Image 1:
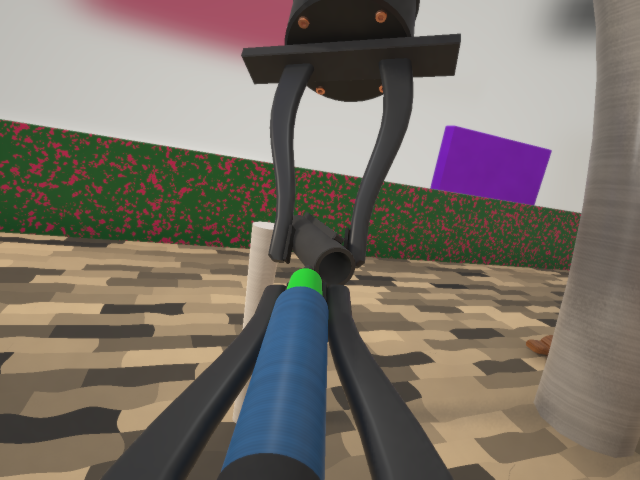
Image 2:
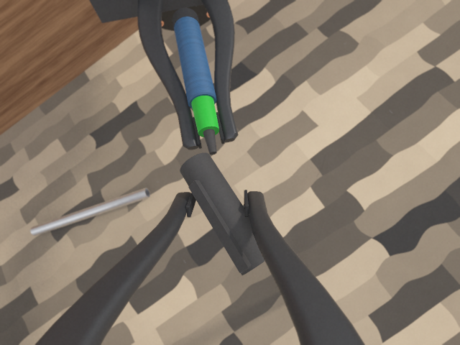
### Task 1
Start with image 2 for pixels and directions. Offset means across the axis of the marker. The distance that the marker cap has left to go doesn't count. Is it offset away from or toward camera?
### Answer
Away
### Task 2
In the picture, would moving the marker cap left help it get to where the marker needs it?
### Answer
No
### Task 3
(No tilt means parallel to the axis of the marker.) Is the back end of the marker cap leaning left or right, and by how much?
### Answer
Right, 19.9°
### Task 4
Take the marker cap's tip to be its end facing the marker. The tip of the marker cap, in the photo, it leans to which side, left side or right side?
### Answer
left
